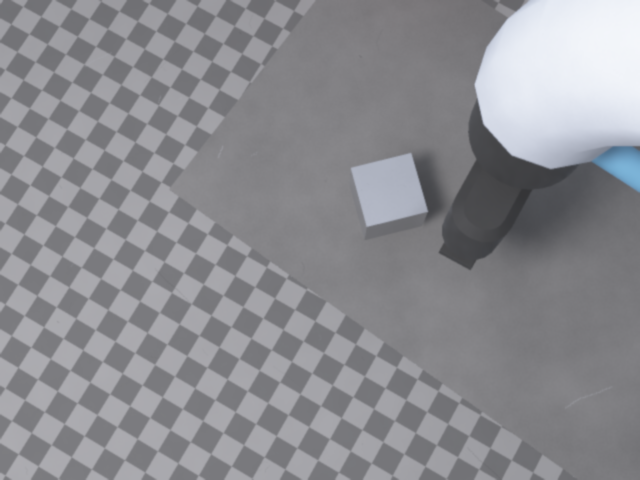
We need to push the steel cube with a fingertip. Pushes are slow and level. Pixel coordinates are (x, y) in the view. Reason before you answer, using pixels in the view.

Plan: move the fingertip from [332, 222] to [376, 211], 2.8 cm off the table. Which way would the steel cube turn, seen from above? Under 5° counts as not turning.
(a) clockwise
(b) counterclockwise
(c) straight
Center of mass: [387, 197]
Looking along the push, its line passes 0.9 cm right of the center of mass.
Pushing on the right turns it counterclockwise.
Answer: b
